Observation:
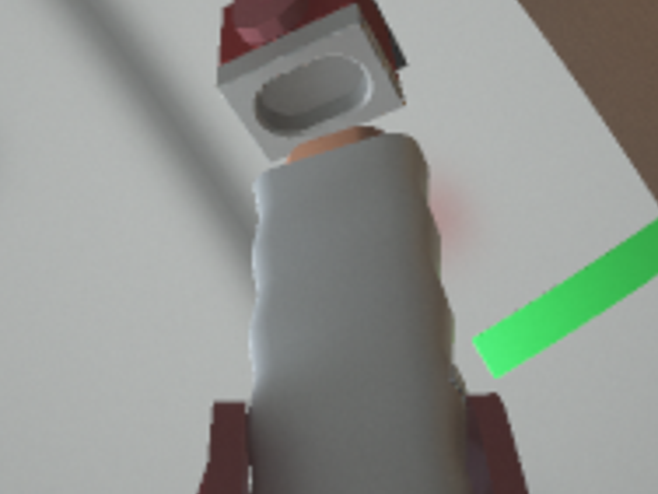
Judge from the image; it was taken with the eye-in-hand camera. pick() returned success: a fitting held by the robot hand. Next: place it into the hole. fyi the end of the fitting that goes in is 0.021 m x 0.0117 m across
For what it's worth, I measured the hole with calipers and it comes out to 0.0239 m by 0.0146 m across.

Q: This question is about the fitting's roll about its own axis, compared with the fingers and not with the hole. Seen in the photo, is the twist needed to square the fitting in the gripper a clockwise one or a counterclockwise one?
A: It's a clockwise twist.
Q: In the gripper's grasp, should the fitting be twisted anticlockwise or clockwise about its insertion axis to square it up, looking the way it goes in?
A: Clockwise
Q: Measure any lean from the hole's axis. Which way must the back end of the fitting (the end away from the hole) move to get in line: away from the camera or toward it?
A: Toward it
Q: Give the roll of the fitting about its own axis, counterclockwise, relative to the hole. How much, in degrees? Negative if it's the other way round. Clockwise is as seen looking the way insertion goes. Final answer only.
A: -5
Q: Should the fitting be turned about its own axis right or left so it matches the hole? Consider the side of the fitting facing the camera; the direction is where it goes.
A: left
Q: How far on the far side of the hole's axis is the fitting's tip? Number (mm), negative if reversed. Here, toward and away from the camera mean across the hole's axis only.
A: -0.2
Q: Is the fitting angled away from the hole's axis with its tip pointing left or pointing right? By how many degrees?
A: 2° right
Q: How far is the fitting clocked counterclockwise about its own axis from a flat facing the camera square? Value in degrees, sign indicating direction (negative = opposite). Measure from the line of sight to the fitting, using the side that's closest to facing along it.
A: +17
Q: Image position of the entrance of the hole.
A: (312, 97)
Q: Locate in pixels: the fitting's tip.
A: (339, 154)
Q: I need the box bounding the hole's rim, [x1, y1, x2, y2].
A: [257, 58, 368, 134]
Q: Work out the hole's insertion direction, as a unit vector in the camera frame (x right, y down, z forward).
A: [0.00, -0.62, 0.78]
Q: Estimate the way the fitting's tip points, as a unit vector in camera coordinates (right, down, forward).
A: [0.02, -0.68, 0.73]
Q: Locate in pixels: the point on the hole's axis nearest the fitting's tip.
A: (317, 157)
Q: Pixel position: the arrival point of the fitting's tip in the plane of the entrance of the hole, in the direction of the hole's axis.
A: (332, 94)
